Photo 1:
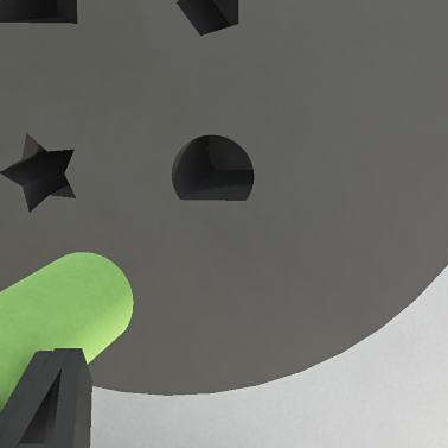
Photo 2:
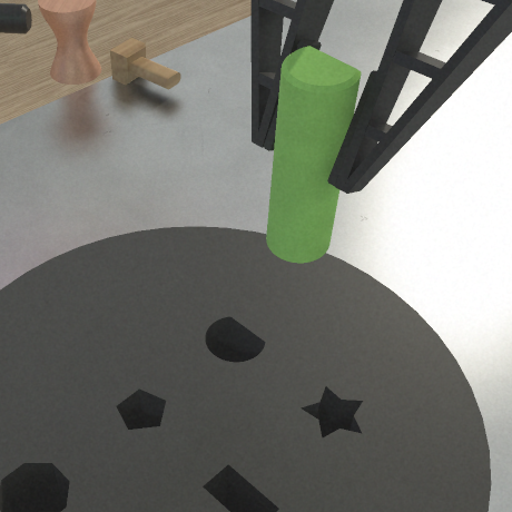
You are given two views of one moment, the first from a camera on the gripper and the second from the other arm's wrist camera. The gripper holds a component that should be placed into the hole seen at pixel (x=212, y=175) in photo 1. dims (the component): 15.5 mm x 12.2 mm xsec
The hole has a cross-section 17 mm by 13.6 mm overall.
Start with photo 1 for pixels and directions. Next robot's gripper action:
Tilt the component's rear end 2° to the right and 3° toward the bottom of the picture, pivoting on its tip. Move the component 9 mm to the right and 10 mm toward the top of the picture. Then push it straight in.
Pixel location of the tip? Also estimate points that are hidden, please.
[87, 299]
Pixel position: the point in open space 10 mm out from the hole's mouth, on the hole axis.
[197, 189]
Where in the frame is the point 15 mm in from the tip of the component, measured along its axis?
[30, 340]
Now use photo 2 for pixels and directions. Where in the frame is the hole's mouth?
[235, 338]
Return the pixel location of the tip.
[297, 242]
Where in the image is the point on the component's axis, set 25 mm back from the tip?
[308, 163]
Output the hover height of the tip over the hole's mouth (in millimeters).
36 mm
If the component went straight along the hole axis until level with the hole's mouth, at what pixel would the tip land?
[284, 336]
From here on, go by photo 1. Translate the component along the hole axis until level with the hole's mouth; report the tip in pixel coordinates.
[168, 224]
